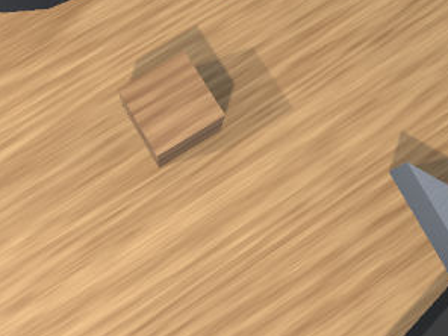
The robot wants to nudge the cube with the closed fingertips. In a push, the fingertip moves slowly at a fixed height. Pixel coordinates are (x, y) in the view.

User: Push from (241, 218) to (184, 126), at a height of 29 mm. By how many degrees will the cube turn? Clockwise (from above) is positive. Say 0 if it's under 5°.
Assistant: 0
